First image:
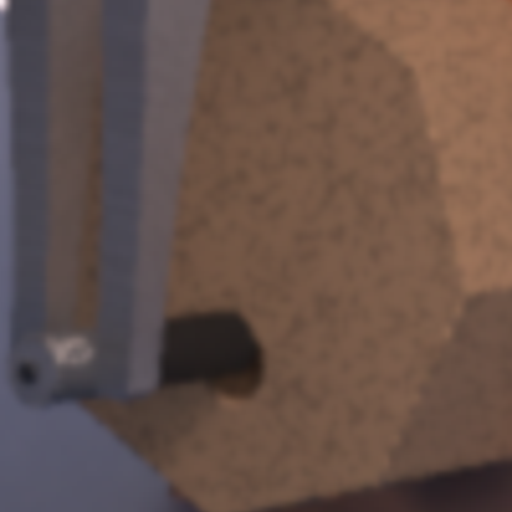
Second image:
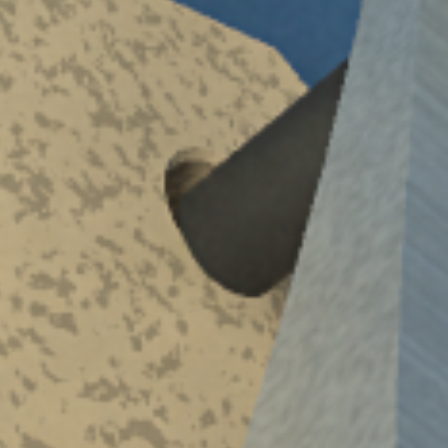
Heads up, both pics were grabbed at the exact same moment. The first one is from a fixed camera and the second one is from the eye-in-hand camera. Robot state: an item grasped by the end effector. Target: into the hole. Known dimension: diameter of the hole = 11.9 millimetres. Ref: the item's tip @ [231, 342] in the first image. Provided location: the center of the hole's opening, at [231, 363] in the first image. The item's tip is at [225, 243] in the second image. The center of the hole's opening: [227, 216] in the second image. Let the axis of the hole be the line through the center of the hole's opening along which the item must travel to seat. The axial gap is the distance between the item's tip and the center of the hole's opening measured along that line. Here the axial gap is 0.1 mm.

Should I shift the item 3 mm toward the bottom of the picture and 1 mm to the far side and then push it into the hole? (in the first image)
Yes. It's already straight, so go ahead.
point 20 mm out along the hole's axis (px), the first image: [144, 376]
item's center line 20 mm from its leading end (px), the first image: [143, 355]
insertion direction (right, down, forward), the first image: [0.58, -0.12, 0.81]
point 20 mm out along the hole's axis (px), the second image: [395, 79]
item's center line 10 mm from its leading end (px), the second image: [308, 175]
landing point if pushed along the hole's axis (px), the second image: [224, 244]
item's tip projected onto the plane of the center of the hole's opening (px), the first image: [231, 342]
